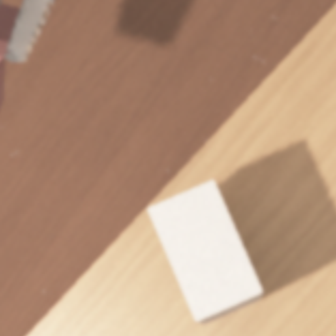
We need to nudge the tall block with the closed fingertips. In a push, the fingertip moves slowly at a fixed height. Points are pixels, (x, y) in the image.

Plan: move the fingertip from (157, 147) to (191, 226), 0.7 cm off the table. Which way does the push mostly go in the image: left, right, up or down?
down

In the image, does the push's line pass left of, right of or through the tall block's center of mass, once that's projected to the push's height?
Through it

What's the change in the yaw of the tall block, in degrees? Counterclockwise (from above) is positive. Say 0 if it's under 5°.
0
